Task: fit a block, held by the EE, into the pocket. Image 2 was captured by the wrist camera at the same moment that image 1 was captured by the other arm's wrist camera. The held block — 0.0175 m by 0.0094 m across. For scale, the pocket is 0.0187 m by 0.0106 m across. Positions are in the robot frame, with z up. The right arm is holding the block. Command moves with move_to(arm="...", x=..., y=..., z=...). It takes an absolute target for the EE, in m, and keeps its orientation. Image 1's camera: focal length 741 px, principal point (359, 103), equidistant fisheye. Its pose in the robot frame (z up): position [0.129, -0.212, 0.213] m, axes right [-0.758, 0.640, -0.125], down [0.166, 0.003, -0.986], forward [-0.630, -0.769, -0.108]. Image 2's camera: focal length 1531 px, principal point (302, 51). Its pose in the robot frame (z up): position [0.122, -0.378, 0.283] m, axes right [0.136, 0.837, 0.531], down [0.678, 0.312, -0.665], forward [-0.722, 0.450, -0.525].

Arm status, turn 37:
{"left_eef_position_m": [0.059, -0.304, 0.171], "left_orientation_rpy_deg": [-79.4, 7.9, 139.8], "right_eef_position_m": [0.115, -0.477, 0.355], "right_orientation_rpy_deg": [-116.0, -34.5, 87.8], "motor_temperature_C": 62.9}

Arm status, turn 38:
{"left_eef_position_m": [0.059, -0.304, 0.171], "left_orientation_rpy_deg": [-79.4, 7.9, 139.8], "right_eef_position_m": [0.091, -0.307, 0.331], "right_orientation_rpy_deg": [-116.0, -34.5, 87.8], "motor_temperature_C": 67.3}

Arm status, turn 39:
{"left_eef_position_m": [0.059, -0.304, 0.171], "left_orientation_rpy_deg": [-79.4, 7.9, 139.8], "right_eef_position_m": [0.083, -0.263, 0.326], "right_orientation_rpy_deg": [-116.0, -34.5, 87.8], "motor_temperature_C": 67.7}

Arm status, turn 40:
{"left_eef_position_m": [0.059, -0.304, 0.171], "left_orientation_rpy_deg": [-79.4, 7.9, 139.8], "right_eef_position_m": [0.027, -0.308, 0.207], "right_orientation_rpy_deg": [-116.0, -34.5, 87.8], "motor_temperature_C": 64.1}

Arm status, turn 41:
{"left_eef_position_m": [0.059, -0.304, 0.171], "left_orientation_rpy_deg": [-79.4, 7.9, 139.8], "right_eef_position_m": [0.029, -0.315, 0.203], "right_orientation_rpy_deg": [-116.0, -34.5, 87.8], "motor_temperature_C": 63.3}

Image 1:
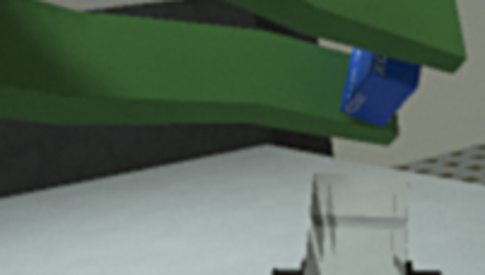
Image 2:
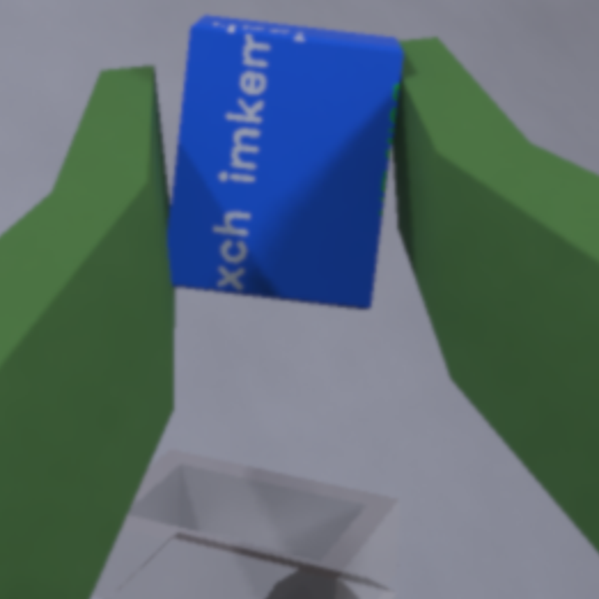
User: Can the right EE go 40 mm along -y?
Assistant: move_to(arm="right", x=0.029, y=-0.355, z=0.203)
